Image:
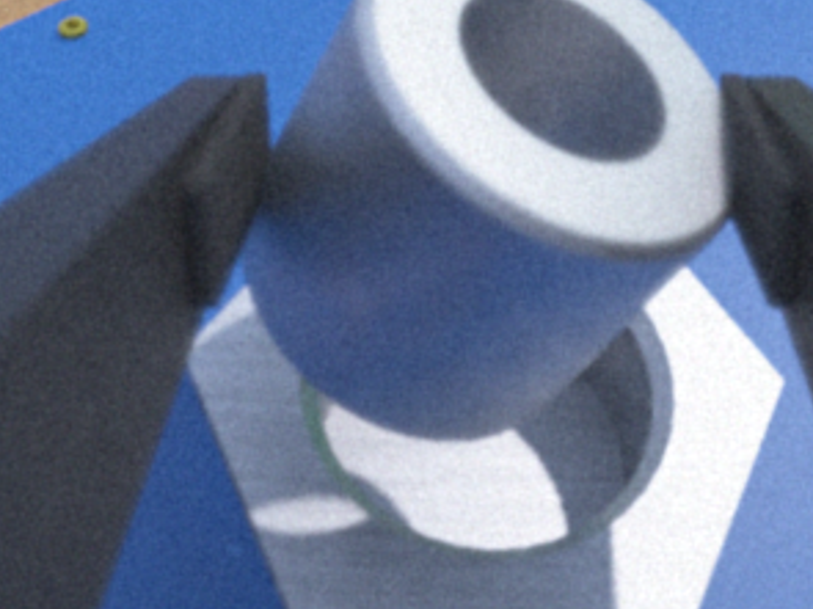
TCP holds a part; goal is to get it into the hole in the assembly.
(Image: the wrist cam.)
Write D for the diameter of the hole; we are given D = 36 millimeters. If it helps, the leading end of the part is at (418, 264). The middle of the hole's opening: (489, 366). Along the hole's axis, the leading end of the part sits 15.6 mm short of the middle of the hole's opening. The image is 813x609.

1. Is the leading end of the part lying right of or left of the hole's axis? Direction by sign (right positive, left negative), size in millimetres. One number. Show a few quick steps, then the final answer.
Lower end at (418, 264), hole at (489, 366)
Gap along the axis ≈ 15.6 mm
Pushed straight in, it lands at (408, 357)
Its miss has a component of 81.8 px left
Scale that way ≈ 9.4 px/mm
Offset = 81.8 / 9.4 = 8.7 mm
Answer: -8.7
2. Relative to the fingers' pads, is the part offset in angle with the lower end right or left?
left
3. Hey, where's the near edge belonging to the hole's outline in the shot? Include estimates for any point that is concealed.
(471, 536)
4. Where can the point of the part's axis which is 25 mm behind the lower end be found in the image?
(541, 99)
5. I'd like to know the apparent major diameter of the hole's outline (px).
341 px
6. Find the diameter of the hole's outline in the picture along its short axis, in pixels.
299 px
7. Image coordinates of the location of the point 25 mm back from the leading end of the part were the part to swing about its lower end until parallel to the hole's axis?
(438, 72)
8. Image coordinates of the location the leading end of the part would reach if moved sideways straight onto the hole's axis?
(507, 274)
